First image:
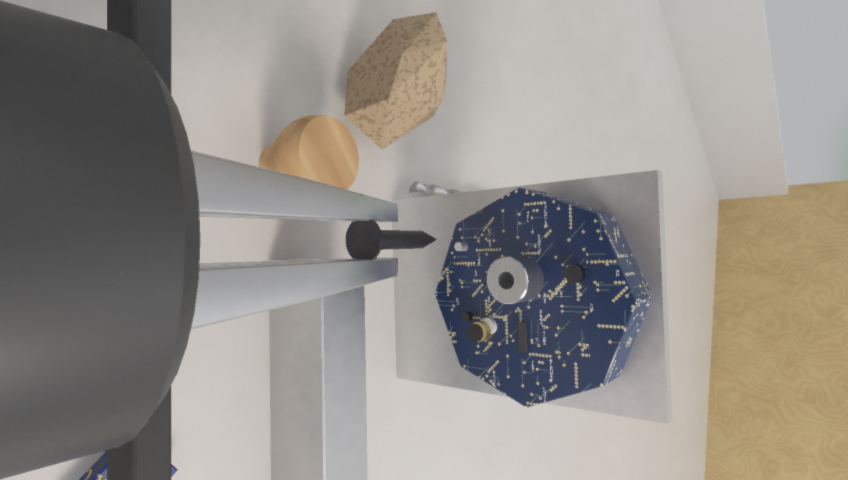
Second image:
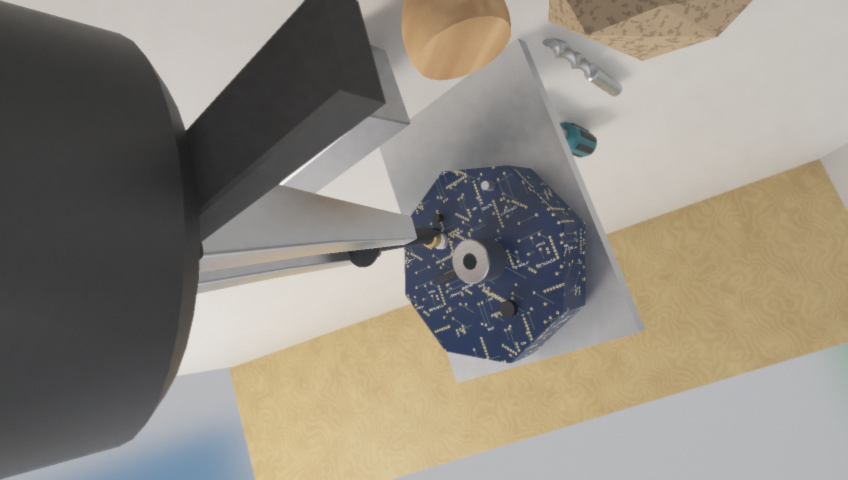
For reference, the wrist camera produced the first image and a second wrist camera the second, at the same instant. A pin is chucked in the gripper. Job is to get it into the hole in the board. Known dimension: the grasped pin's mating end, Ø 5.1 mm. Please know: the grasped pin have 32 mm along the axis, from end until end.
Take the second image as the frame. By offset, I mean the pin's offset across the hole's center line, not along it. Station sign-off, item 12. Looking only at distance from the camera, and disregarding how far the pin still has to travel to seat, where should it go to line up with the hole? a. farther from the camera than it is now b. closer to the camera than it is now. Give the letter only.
a
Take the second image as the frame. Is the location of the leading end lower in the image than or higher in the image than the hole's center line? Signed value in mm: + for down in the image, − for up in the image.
-10.2
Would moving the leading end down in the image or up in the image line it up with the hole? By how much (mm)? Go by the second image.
down, 10.2 mm
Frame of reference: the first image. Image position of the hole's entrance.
(506, 280)
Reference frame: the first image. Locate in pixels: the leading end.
(435, 239)
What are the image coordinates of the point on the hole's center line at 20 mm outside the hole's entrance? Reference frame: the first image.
(473, 284)
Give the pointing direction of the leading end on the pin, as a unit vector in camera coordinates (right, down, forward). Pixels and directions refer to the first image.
[0.56, 0.00, 0.83]
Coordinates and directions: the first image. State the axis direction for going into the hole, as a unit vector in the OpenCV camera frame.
[0.62, 0.00, 0.79]
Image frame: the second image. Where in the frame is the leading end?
(439, 232)
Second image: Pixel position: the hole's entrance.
(469, 261)
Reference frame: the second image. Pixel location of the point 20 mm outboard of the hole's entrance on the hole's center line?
(434, 266)
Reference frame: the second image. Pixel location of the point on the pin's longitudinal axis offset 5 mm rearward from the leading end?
(429, 234)
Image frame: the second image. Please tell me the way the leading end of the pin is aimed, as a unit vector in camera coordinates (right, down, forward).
[0.62, -0.11, 0.77]
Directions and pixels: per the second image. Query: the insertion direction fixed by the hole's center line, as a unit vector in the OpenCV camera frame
[0.64, -0.04, 0.77]
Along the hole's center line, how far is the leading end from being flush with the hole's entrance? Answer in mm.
30.0 mm
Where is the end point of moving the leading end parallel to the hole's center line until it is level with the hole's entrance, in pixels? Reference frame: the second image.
(494, 229)
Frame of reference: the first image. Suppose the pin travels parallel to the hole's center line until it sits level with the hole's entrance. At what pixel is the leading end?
(488, 239)
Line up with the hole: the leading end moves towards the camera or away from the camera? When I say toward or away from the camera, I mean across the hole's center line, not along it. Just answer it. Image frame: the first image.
towards
